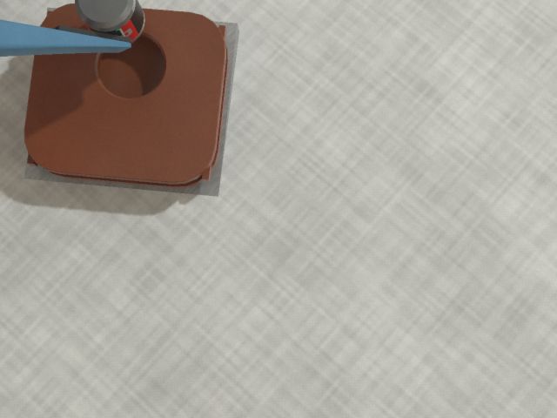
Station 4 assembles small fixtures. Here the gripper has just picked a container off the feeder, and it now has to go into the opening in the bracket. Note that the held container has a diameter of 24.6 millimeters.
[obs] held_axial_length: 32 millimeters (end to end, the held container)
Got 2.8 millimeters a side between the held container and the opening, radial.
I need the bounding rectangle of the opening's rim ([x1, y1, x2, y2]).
[97, 32, 164, 97]
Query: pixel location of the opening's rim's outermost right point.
[164, 64]
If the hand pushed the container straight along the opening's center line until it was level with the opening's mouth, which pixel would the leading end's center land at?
[121, 28]
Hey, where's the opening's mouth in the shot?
[130, 64]
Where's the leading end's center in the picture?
[117, 22]
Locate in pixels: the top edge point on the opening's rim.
[131, 32]
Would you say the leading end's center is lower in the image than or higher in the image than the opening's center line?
higher
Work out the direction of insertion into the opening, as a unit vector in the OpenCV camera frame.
[0.04, 0.15, 0.99]
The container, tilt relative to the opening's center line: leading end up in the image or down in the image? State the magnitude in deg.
0°
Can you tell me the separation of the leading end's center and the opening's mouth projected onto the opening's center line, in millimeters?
9.5 mm
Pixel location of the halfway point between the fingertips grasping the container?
[122, 12]
